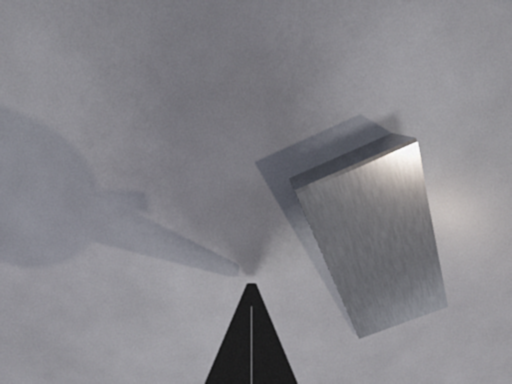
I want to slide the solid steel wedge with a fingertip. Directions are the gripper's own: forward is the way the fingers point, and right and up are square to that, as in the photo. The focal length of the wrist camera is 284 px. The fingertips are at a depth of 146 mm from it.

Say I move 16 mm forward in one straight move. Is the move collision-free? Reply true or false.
false
